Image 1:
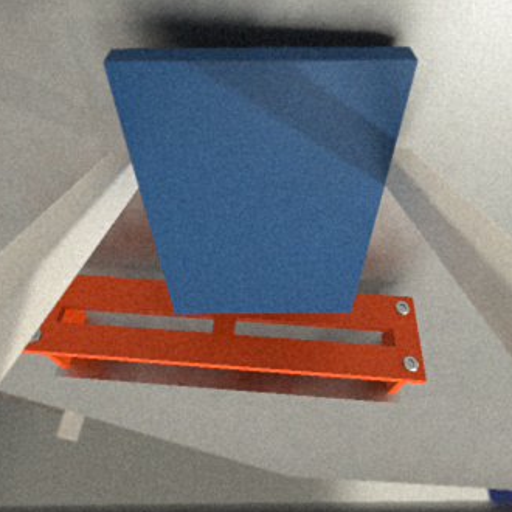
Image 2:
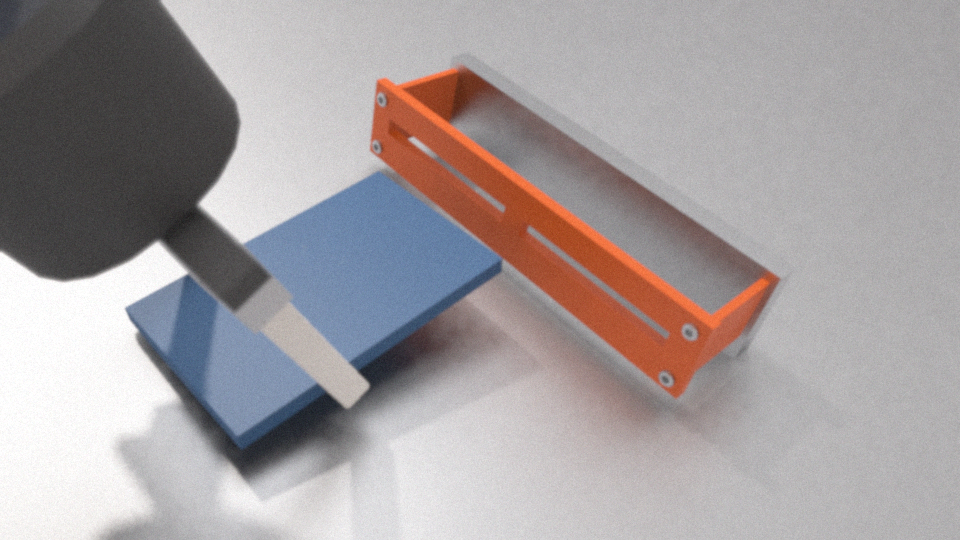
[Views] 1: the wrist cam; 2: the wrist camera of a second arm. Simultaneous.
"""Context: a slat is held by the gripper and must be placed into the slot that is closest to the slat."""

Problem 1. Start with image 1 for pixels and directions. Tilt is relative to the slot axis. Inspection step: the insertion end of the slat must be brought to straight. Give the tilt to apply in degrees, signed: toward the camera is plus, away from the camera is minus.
-8°

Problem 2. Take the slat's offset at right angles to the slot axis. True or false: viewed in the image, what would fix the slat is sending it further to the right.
True

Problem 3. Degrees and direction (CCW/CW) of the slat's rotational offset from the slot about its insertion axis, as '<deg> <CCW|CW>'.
5 CCW

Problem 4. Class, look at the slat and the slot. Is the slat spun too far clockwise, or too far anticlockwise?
anticlockwise

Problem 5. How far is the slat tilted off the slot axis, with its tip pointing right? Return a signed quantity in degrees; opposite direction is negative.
2

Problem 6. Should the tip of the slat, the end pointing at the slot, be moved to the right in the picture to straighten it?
No

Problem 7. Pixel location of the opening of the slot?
(313, 331)

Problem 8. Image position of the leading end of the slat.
(262, 305)

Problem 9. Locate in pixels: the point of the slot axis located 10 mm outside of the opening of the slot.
(316, 322)

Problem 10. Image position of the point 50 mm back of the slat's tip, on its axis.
(262, 214)

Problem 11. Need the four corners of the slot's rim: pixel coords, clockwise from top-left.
(235, 317), (393, 328), (395, 346), (233, 334)

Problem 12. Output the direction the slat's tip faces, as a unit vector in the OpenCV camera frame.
[0.00, 0.75, 0.67]

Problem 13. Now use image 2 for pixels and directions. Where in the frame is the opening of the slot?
(443, 168)

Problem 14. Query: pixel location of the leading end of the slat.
(437, 218)

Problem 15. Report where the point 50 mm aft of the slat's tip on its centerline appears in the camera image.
(320, 289)

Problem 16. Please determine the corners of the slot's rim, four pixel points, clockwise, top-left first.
(389, 118), (505, 207), (501, 222), (388, 133)

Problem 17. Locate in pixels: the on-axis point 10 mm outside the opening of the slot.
(423, 176)

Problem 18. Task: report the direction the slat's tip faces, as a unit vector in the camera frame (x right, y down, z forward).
[0.72, -0.48, 0.50]

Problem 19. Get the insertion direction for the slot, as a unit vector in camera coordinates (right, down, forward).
[0.72, -0.37, 0.59]

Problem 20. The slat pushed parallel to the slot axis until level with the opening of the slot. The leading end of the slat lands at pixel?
(480, 199)

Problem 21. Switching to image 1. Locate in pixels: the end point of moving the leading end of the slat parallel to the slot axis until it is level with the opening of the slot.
(262, 325)

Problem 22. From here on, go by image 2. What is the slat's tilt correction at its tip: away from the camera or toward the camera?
The tip needs 6° away from the camera.
